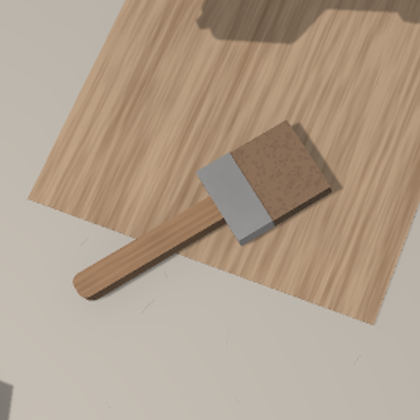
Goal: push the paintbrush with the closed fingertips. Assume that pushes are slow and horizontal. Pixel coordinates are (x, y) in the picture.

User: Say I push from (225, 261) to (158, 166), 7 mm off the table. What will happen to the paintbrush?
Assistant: It slides, and turns clockwise by about 40° (seen from above).
